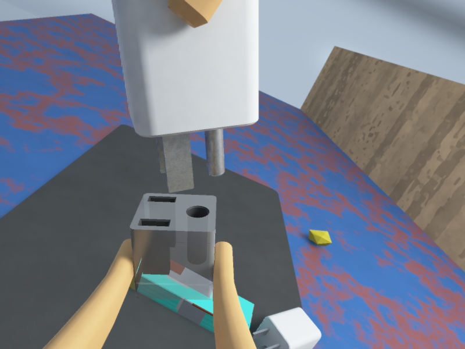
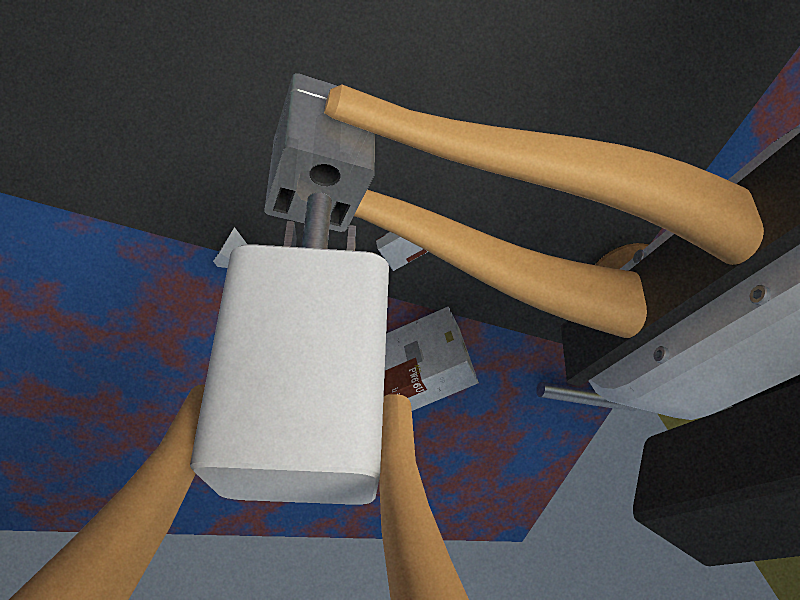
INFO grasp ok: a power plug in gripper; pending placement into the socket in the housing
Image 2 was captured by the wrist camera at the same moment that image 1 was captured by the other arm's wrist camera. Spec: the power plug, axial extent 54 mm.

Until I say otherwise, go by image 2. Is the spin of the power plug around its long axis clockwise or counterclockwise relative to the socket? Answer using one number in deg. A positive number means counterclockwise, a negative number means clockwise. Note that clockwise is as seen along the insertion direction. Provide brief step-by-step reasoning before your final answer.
Across its tip, its midline runs from (286, 214) to (356, 218)
Matched to the socket, that would run from (287, 207) to (354, 224)
So it's rolled about 18° counterclockwise
=> 18

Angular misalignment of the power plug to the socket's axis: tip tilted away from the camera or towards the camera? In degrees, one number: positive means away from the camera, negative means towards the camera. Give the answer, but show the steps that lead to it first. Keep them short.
Tip at (321, 216)
50 mm back along its center line: (294, 462)
If it were straight, that would be at (305, 456)
The difference has a component of 8.0 px away from the camera
At about 1.93 px/mm, that's 8.0 / 1.93 = 4.1 mm
Its back end leans asin(4.1 / 50) = 5° that way, so its tip points towards the camera
=> -5

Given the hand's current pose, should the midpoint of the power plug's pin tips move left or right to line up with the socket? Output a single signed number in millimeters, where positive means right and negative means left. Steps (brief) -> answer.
Tip at (321, 216), socket at (317, 193)
Gap along the axis ≈ 10.8 mm
Pushed straight in, it lands at (323, 178)
Its miss has a component of 5.2 px right
Scale that way ≈ 4.65 px/mm
Offset = 5.2 / 4.65 = 1.1 mm
=> -1.1

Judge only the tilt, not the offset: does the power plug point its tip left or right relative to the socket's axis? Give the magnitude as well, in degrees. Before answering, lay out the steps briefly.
Tip at (321, 216)
50 mm back along its center line: (294, 462)
If it were straight, that would be at (305, 456)
The difference has a component of 10.9 px left
At about 6.23 px/mm, that's 10.9 / 6.23 = 1.7 mm
Its back end leans asin(1.7 / 50) = 2° that way, so its tip points right
=> 2° right

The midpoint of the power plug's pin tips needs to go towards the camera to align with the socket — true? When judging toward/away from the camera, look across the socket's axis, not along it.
no

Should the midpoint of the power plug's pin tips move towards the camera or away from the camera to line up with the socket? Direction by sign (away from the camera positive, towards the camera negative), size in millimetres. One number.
4.9
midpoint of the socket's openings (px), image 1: (176, 210)
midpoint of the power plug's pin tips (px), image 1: (195, 177)
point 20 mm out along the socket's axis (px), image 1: (175, 143)
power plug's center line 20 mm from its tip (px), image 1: (188, 102)
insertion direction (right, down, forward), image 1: [-0.06, 0.90, 0.43]
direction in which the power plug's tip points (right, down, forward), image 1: [0.03, 0.91, 0.42]
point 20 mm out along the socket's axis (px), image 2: (312, 266)
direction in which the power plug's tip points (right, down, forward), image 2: [0.03, -0.88, 0.47]
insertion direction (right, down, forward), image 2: [-0.02, -0.85, 0.53]
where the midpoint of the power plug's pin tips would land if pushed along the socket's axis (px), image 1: (194, 211)
